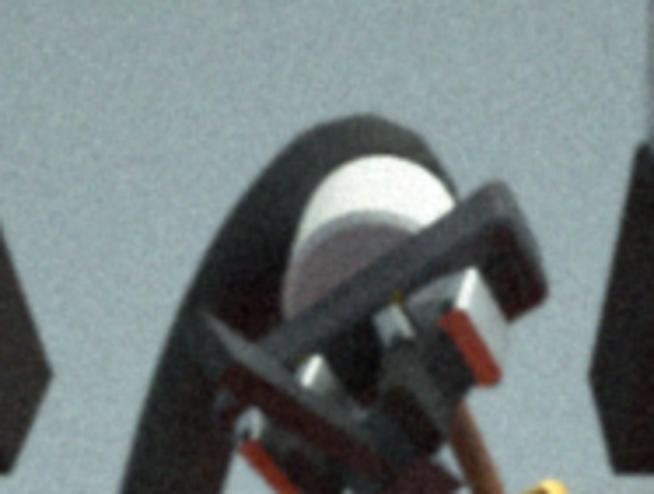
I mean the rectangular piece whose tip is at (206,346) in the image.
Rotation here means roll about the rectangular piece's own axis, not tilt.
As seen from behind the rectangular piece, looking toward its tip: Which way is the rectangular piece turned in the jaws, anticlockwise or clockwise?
clockwise

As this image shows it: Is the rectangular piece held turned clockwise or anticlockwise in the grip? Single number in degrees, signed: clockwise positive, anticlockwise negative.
-19

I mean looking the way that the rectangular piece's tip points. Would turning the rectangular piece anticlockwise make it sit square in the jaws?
yes

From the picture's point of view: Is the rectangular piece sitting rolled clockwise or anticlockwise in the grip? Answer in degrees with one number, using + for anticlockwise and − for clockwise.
+19

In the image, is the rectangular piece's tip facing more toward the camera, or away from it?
toward
